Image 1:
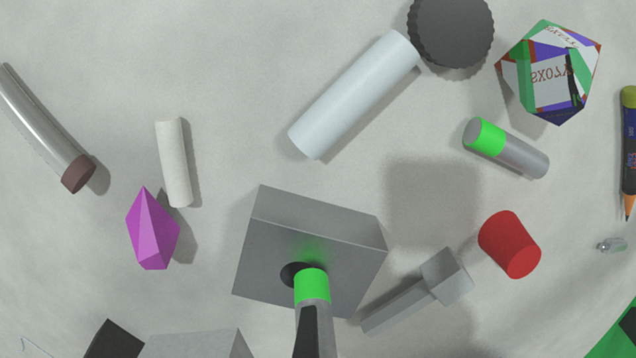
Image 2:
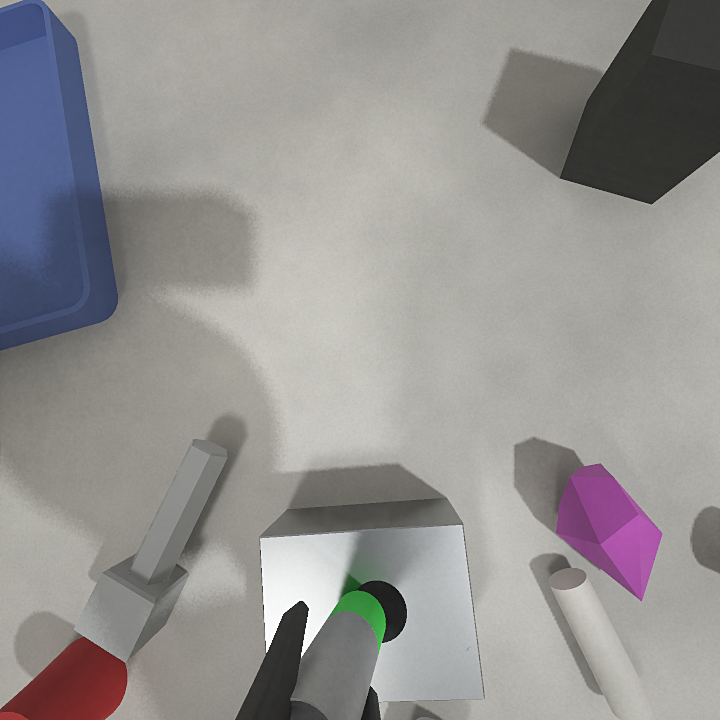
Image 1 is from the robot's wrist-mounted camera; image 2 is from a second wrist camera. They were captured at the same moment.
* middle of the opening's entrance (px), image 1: (298, 275)
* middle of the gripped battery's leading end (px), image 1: (310, 278)
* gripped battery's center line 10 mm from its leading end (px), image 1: (312, 297)
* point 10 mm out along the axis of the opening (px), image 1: (298, 292)
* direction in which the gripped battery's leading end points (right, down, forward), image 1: [-0.07, -0.56, 0.83]
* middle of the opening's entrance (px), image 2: (377, 611)
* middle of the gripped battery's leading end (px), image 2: (359, 620)
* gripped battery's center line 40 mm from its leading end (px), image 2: (316, 715)
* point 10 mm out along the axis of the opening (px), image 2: (376, 633)
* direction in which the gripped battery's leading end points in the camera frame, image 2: [0.19, 0.26, 0.95]
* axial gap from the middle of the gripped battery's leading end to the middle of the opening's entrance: 1 mm
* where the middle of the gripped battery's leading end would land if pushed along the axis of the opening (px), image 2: (359, 617)
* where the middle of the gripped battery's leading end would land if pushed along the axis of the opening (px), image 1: (310, 276)
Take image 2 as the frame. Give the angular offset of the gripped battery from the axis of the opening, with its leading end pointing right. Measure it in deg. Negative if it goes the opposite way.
6.8
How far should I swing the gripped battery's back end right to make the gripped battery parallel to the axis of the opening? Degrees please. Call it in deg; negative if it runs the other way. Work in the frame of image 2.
6.8
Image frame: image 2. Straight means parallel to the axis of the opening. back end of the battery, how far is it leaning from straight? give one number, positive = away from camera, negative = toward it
-7.4°
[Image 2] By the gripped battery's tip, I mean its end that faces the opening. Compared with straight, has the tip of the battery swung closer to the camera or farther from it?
farther
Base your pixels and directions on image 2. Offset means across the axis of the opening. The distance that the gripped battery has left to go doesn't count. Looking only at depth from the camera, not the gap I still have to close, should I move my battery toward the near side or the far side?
Toward the near side.
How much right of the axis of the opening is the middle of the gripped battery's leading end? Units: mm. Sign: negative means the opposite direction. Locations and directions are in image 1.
5
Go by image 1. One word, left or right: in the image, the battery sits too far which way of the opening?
right
